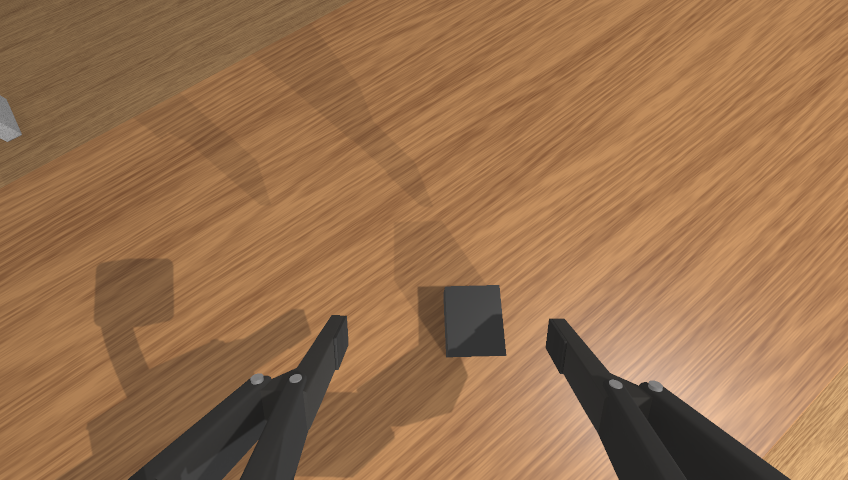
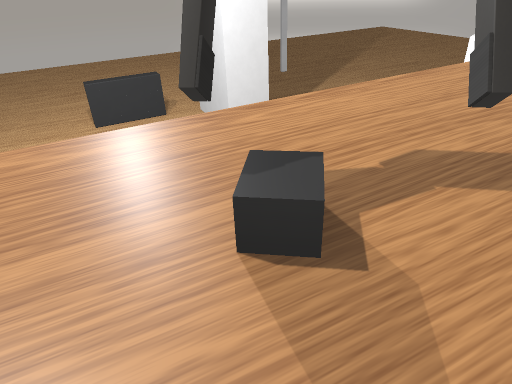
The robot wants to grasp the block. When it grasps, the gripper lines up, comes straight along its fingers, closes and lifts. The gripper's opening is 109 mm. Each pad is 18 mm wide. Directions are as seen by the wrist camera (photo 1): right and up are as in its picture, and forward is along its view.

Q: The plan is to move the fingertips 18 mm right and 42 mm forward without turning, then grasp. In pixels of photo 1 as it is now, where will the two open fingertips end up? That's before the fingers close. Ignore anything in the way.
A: (389, 313) and (552, 315)

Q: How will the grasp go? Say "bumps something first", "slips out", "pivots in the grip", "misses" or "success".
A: success
